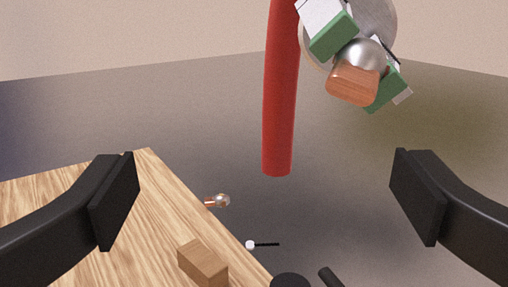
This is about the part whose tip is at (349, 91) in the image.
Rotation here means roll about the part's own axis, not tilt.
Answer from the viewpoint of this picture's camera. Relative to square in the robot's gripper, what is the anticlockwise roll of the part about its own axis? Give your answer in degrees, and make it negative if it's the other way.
29
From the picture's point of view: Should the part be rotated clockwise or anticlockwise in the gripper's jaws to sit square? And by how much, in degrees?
clockwise, 29°
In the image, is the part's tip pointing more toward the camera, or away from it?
toward
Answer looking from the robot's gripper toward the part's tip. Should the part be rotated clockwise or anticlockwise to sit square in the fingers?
anticlockwise
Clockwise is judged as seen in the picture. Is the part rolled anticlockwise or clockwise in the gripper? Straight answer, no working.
anticlockwise
